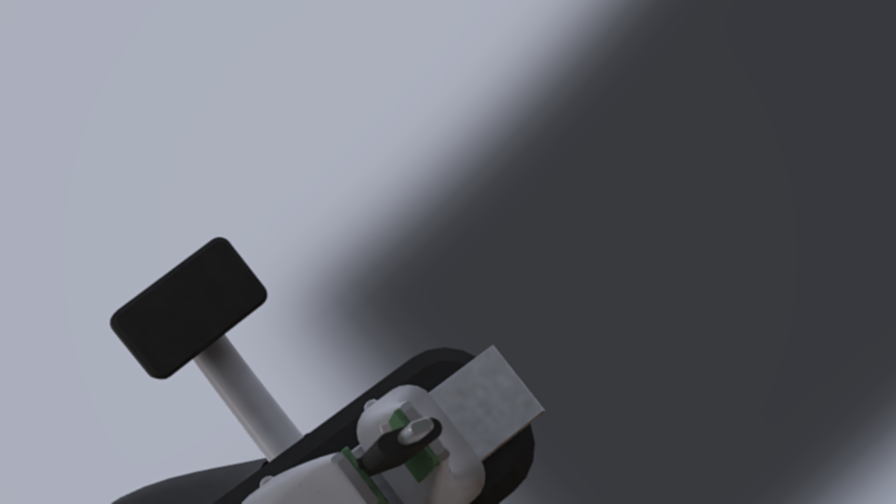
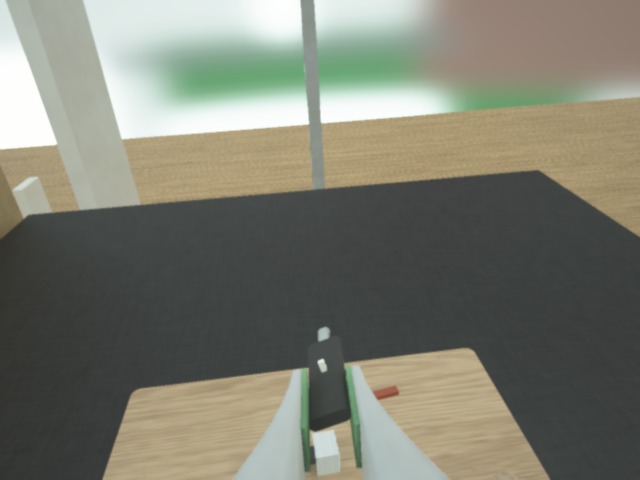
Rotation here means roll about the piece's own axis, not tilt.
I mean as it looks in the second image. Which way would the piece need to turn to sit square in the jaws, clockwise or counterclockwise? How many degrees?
17 degrees clockwise
